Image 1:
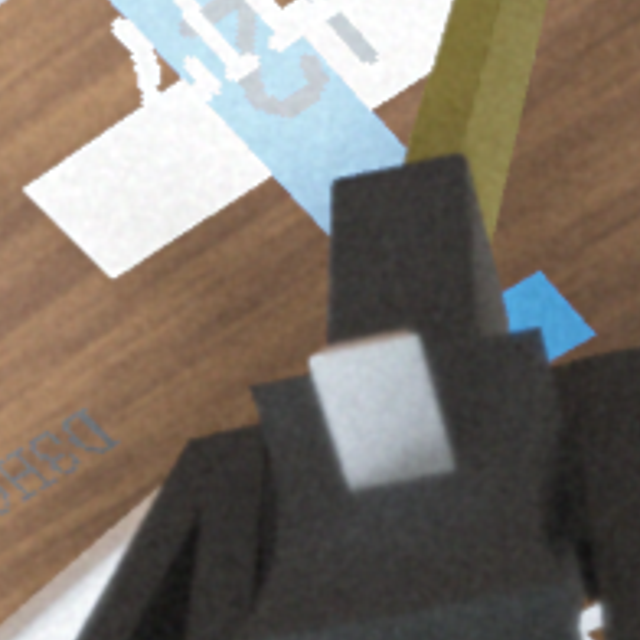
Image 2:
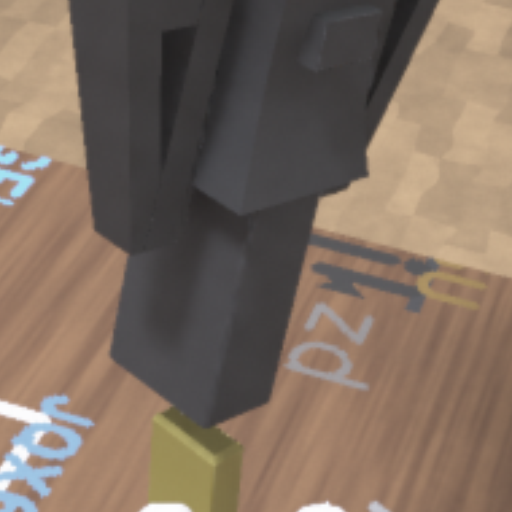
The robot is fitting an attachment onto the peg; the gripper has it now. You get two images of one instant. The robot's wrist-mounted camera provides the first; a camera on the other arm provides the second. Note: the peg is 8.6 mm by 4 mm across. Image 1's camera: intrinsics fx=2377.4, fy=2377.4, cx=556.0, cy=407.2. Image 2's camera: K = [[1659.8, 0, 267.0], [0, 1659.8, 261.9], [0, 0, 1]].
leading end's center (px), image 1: (421, 252)
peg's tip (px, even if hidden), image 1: (440, 231)
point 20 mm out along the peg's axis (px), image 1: (390, 416)
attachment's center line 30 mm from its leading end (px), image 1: (431, 548)
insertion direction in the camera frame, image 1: [0.11, -0.60, 0.79]
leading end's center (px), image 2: (188, 380)
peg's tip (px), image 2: (198, 427)
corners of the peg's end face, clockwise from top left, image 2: (156, 413), (182, 398), (240, 442), (214, 458)
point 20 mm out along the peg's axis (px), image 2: (211, 254)
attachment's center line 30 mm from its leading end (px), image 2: (252, 83)
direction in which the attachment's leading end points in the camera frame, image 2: [-0.20, 0.86, 0.48]
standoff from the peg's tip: 4.8 mm
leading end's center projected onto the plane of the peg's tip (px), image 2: (185, 419)
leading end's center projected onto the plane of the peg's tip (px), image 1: (432, 211)
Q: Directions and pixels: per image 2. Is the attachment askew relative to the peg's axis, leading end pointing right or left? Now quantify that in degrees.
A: left, 7°
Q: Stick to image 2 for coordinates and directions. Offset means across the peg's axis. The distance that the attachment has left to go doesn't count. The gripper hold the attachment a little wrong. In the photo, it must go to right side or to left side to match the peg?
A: Right side
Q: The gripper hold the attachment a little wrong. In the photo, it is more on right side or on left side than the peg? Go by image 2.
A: Left side
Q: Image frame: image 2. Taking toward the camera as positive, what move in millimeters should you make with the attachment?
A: 1.0 mm
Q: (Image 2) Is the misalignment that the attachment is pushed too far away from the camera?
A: Yes
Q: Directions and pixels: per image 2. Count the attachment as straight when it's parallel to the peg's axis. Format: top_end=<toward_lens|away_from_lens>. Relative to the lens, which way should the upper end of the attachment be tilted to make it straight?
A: top_end=toward_lens
